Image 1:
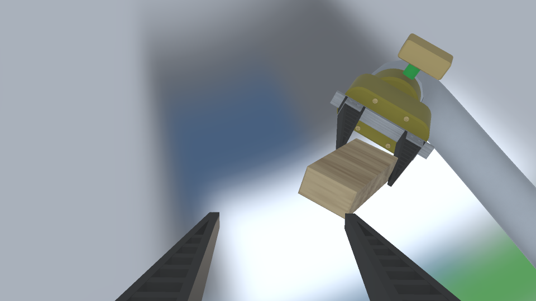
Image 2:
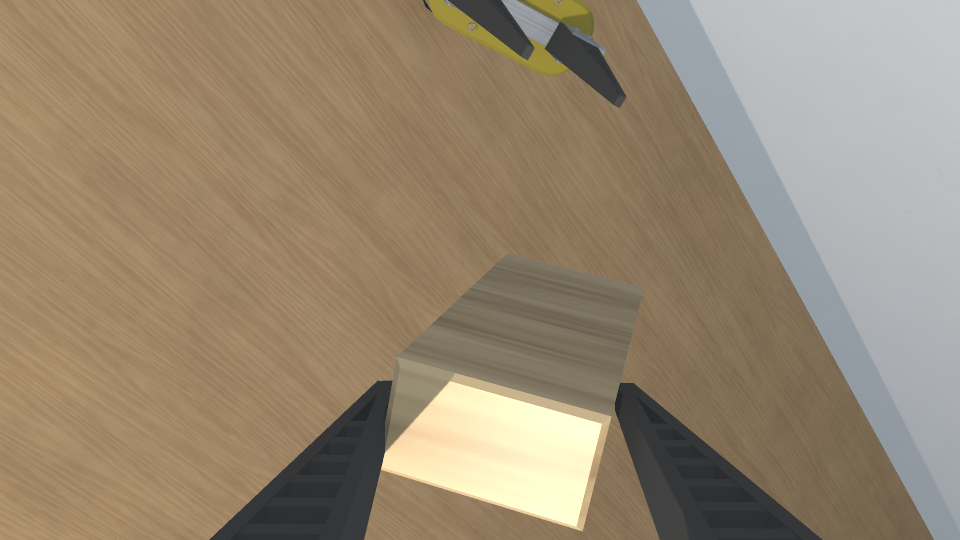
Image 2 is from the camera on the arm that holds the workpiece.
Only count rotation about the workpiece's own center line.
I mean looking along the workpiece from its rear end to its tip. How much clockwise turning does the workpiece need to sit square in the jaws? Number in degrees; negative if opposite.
-11
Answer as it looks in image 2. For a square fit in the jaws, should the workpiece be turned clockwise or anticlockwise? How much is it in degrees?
11° anticlockwise
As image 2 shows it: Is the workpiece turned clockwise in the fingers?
yes
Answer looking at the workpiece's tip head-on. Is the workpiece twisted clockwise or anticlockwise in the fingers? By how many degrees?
11° anticlockwise
